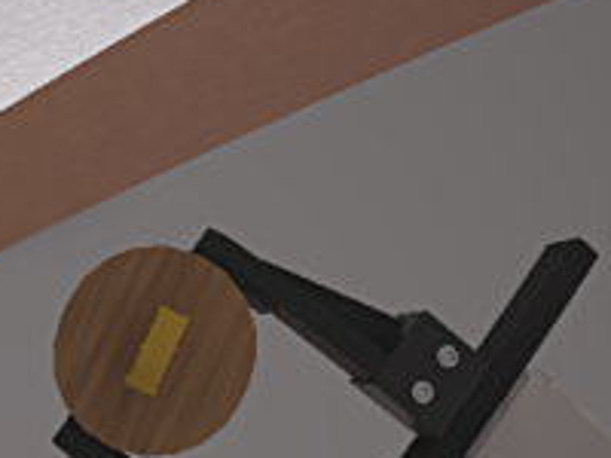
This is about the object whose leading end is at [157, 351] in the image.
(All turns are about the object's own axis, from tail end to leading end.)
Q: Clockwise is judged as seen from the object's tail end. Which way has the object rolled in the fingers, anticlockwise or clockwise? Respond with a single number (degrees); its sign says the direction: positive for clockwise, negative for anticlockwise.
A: 12

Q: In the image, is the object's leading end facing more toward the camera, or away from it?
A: toward

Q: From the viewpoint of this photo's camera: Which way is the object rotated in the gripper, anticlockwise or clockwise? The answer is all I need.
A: anticlockwise
